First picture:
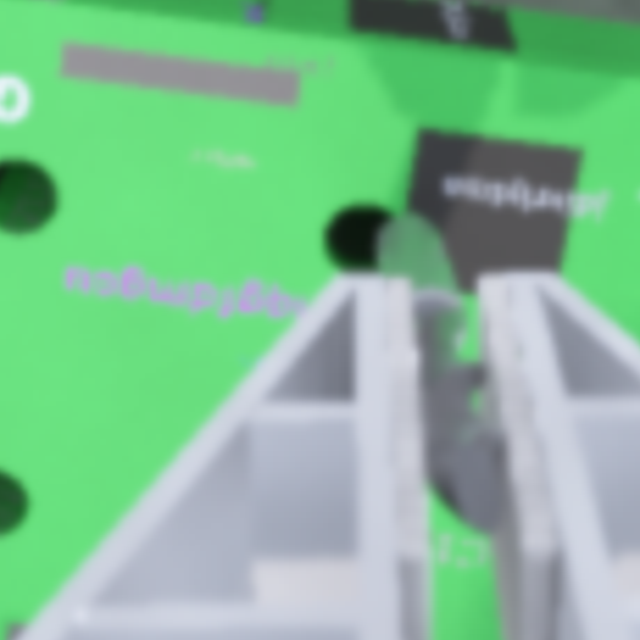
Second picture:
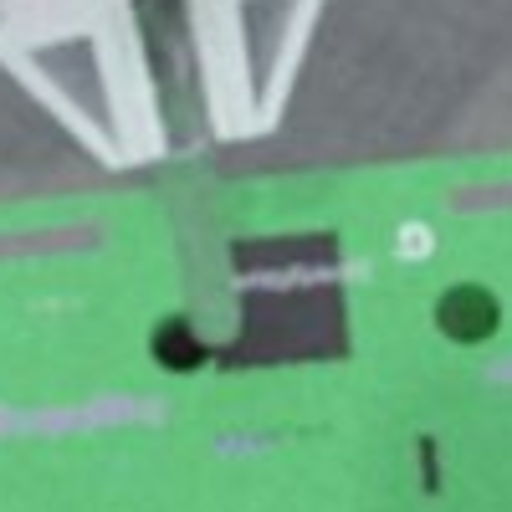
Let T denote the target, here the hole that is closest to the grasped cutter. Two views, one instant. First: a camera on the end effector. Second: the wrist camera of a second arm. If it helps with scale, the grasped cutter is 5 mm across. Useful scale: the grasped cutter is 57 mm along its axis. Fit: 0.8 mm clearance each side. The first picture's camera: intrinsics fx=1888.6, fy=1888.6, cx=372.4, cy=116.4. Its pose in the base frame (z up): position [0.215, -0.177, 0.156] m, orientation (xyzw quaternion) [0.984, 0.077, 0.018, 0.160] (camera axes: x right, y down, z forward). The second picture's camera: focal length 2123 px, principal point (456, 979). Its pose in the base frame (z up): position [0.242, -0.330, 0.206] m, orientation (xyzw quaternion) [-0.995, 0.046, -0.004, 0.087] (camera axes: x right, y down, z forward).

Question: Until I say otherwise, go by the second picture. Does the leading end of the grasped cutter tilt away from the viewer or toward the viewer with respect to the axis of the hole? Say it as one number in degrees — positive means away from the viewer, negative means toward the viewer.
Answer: -10.4
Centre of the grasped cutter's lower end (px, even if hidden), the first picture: (408, 244)
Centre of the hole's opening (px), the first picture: (363, 240)
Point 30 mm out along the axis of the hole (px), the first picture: (366, 418)
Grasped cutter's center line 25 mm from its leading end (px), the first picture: (430, 323)
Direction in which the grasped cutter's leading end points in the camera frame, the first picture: [-0.04, -0.14, 0.99]
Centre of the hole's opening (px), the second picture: (182, 342)
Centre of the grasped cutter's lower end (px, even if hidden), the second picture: (216, 327)
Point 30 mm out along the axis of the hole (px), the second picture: (135, 170)
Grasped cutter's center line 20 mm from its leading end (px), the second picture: (187, 179)
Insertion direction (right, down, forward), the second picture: [0.00, 0.17, 0.98]
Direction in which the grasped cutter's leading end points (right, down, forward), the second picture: [0.02, 0.35, 0.94]
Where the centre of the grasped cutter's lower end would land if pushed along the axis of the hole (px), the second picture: (217, 332)
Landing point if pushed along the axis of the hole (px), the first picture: (407, 239)
